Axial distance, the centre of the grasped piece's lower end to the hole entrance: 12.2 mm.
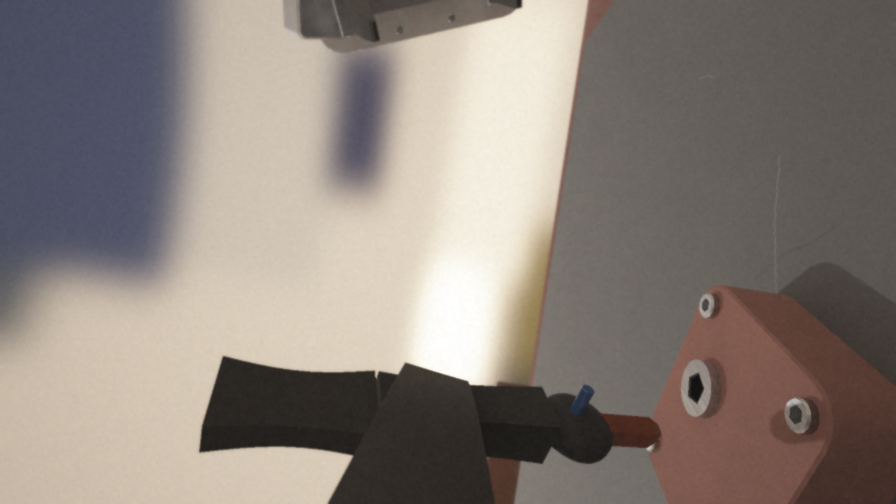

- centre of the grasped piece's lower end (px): (655, 432)
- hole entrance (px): (695, 387)
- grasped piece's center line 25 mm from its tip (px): (538, 423)
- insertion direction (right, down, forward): [0.99, 0.15, 0.02]
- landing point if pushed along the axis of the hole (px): (718, 441)

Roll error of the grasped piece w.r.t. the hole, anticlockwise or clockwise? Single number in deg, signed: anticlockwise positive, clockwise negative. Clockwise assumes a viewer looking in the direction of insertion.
-2.0

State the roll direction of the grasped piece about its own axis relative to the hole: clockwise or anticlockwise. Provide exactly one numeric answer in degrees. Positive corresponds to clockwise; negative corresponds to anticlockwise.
+2.0

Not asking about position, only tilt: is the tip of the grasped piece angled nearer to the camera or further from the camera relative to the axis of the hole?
further

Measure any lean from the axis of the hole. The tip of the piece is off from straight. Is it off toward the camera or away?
away

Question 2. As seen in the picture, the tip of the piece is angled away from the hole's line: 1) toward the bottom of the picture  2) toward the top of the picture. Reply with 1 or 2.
2

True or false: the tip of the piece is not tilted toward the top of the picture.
False

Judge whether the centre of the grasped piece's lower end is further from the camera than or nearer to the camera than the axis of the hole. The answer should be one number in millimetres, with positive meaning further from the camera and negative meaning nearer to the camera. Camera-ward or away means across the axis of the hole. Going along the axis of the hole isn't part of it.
-8.7
